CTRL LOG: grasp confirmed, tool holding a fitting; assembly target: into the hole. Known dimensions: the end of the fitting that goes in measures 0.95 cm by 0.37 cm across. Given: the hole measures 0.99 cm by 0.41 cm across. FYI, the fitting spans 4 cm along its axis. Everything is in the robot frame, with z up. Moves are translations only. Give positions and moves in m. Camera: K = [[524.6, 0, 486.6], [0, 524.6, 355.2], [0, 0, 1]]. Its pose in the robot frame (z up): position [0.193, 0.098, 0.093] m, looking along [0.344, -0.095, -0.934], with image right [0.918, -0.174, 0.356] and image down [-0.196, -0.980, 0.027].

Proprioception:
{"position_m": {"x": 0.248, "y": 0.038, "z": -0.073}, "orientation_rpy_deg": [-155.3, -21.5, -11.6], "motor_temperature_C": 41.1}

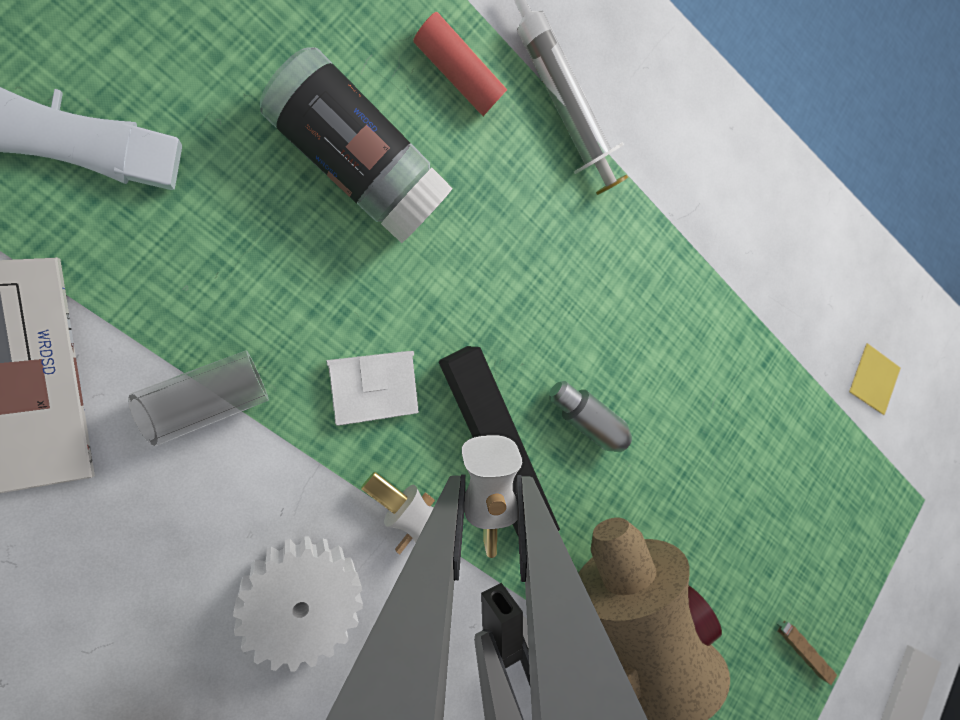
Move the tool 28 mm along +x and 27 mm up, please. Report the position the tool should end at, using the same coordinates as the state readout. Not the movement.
{"x": 0.276, "y": 0.038, "z": -0.046}
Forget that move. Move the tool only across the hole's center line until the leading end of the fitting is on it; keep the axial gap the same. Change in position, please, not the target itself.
{"x": 0.002, "y": -0.001, "z": 0.003}
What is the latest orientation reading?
[-155.3, -21.5, -11.6]
